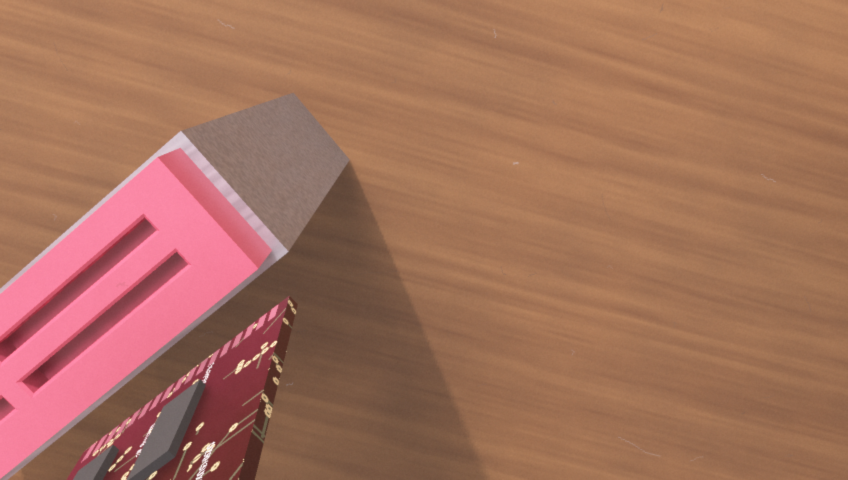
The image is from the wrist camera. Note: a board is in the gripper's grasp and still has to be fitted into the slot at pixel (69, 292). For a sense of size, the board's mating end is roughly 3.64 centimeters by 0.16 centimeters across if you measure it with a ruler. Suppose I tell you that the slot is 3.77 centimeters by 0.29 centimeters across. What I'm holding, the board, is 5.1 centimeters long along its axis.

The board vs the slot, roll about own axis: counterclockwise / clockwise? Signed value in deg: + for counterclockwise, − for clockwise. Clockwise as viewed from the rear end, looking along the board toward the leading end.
-1

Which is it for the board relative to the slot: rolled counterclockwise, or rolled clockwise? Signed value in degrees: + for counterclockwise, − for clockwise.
-1

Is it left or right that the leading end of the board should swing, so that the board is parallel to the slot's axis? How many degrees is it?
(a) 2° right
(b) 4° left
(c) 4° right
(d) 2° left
c

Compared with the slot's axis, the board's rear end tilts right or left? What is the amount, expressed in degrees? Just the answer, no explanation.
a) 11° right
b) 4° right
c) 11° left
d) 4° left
b

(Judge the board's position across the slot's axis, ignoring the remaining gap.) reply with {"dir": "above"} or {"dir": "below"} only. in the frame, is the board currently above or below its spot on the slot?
{"dir": "below"}

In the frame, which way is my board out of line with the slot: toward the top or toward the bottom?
bottom

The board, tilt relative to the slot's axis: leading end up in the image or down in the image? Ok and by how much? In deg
up, 4°
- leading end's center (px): (188, 378)
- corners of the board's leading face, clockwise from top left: (84, 450), (289, 294), (298, 303), (93, 457)
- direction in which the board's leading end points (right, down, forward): [-0.06, -0.32, 0.94]
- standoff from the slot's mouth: 28.7 mm
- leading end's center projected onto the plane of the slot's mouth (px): (240, 305)
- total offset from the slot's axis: 28.9 mm
